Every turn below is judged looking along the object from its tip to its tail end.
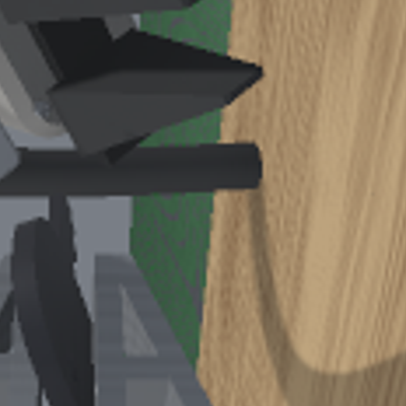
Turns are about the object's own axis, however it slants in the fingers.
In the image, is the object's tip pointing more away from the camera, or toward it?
away

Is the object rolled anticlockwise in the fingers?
no

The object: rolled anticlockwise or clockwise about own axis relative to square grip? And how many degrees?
20° clockwise
